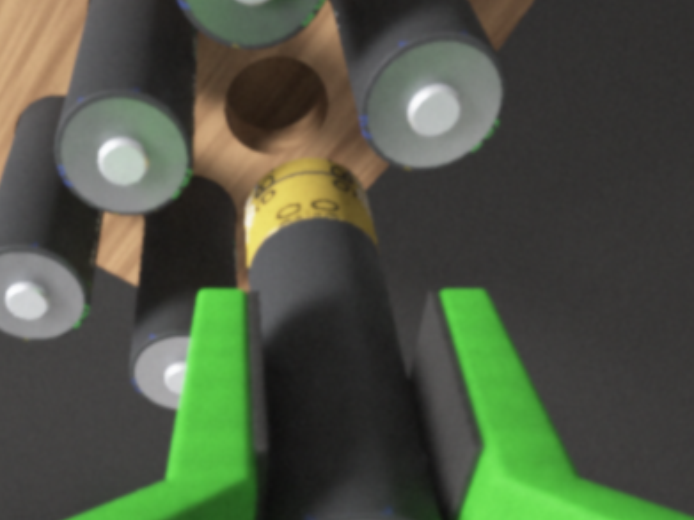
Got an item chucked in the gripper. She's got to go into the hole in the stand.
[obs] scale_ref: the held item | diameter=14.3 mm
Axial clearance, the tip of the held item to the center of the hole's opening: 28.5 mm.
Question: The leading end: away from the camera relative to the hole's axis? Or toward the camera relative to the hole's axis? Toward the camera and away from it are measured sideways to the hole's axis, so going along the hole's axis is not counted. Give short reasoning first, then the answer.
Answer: Leading end at (306, 210), hole at (276, 107)
Gap along the axis ≈ 28.5 mm
Pushed straight in, it lands at (290, 97)
Its miss has a component of 7.6 px toward the camera
Scale that way ≈ 6.69 px/mm
Offset = 7.6 / 6.69 = 1.1 mm
Answer: toward
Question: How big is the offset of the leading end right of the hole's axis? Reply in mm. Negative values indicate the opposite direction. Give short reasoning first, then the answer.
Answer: Leading end at (306, 210), hole at (276, 107)
Gap along the axis ≈ 28.5 mm
Pushed straight in, it lands at (290, 97)
Its miss has a component of 16.0 px right
Scale that way ≈ 7.12 px/mm
Offset = 16.0 / 7.12 = 2.2 mm
Answer: 2.2
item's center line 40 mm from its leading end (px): (341, 472)
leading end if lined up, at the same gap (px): (288, 221)
